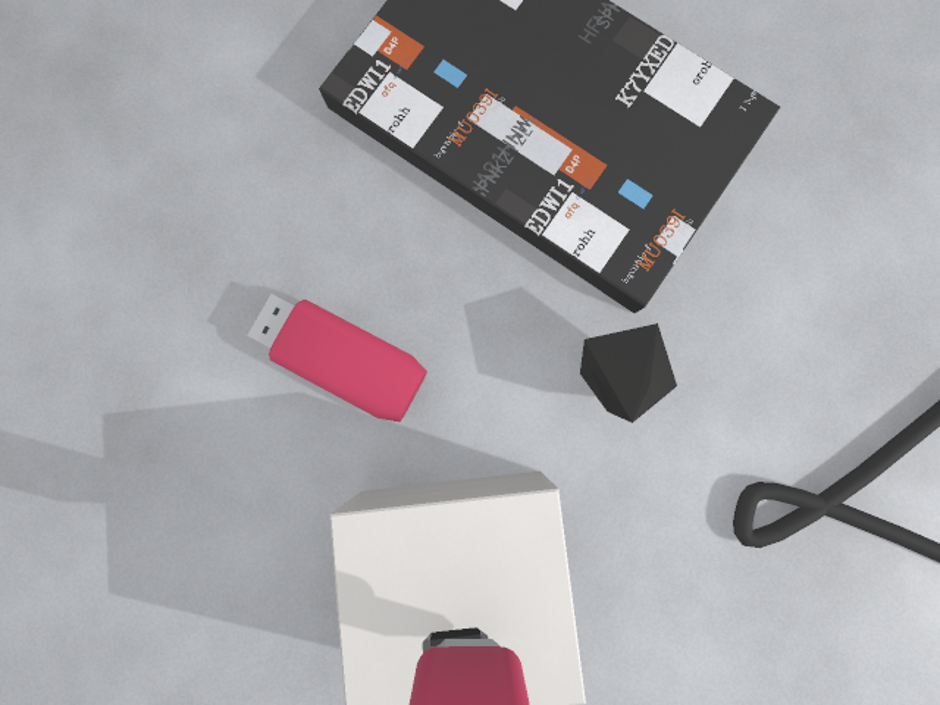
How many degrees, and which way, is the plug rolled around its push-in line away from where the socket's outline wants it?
6.4° clockwise.
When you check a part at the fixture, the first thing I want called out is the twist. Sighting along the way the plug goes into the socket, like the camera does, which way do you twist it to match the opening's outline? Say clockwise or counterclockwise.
counterclockwise
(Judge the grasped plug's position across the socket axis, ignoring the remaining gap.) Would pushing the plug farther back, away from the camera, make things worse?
No
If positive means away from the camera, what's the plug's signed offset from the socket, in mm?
-0.8 mm
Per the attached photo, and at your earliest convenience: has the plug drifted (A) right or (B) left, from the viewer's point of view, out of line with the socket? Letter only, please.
A
